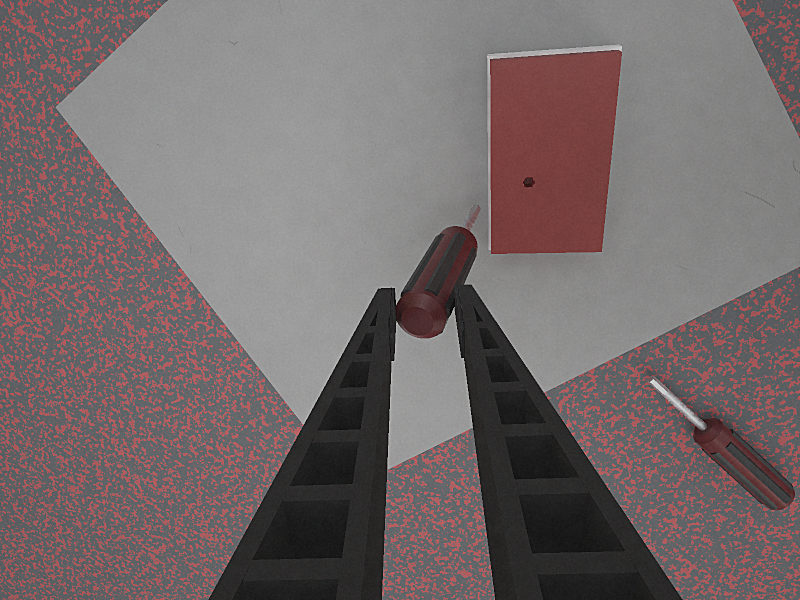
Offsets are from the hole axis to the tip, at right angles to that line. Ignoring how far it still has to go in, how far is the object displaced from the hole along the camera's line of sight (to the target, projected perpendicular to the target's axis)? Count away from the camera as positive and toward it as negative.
+6.4 mm
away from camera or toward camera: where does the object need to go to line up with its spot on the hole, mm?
toward camera, 6.4 mm
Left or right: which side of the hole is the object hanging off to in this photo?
left
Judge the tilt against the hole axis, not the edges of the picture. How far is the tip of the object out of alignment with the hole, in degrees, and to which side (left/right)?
9 degrees, right
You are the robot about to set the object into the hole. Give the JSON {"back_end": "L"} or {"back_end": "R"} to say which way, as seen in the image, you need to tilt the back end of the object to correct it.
{"back_end": "R"}
